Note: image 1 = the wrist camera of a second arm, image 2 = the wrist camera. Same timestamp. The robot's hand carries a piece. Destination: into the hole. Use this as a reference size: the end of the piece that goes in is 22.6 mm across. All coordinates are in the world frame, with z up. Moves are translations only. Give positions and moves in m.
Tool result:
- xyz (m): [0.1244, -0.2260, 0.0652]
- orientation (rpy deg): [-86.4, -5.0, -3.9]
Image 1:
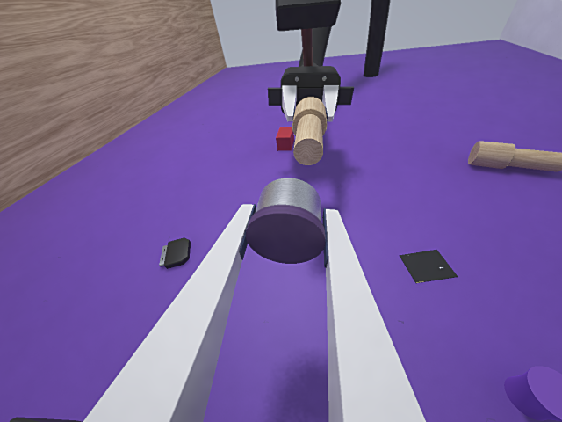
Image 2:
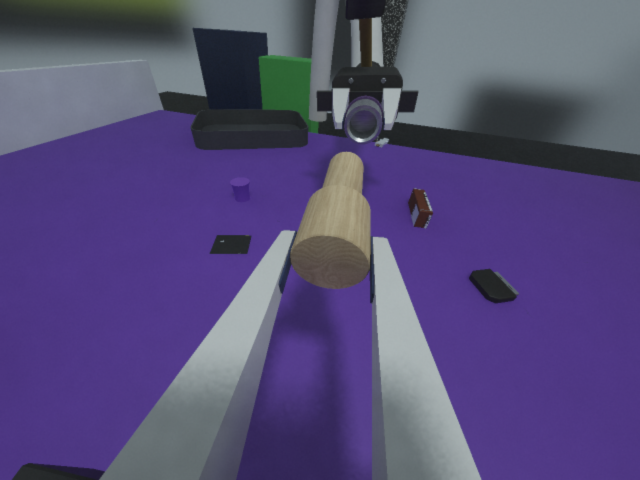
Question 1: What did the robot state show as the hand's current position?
[0.1244, -0.2260, 0.0652]
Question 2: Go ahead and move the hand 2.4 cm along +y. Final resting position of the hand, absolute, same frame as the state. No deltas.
[0.1244, -0.2020, 0.0652]
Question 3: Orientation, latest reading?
[-86.4, -5.0, -3.9]
